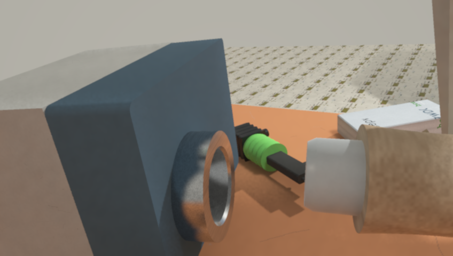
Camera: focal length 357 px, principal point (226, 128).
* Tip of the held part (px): (305, 173)
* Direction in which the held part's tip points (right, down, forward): [-0.98, -0.06, 0.21]
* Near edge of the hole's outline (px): (209, 185)

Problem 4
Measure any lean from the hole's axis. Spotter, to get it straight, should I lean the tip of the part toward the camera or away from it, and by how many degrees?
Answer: Away from the camera, 4°
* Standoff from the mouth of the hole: 27 mm
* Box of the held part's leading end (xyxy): [303, 141, 307, 206]
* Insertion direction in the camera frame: [-0.96, 0.02, 0.27]
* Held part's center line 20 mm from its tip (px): (369, 178)
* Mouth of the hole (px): (221, 185)

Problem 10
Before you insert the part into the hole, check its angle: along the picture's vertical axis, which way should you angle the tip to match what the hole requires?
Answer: Down

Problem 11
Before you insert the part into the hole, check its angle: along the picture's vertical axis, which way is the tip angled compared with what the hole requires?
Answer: Up
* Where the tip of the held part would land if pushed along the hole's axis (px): (225, 172)

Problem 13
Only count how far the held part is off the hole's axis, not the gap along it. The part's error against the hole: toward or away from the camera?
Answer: Away
